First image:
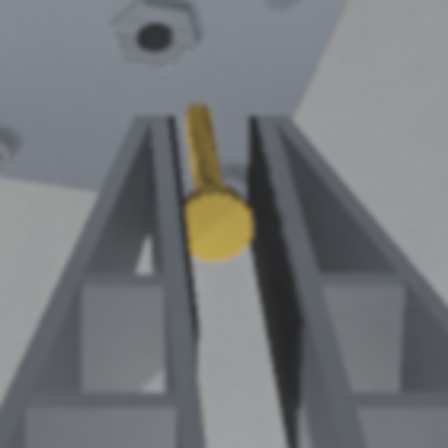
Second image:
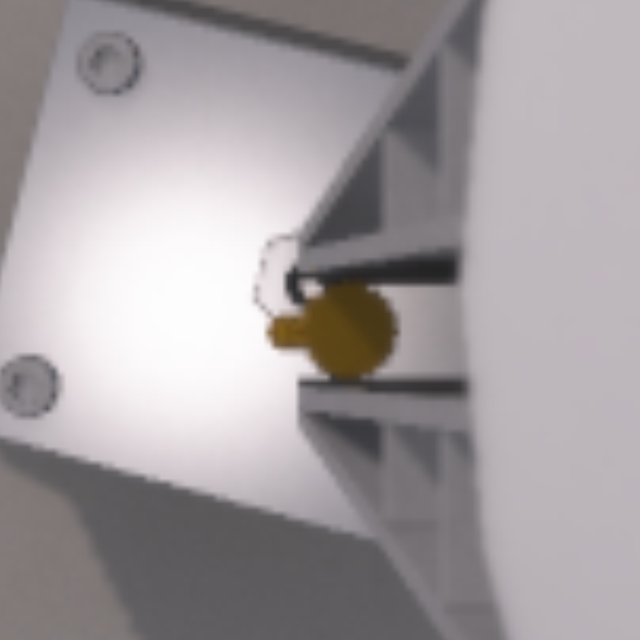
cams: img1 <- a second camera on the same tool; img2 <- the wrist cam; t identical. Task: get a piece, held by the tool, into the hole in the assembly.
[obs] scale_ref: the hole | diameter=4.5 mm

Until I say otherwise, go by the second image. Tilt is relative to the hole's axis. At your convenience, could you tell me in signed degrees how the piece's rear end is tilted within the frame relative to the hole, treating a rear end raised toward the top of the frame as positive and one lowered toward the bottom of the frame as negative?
+3°

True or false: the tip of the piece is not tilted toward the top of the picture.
True

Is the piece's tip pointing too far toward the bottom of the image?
Yes

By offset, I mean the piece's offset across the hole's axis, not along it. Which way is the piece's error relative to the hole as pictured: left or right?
Left

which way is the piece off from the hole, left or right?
left

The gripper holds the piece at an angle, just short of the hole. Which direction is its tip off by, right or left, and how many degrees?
Left, 18 degrees

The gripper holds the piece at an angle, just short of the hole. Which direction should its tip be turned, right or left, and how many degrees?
Right, 18 degrees

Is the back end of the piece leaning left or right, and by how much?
Right, 18°

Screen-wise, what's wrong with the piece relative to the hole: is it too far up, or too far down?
It's too far down on the screen.

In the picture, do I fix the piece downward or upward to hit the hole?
Fix it upward in the picture.
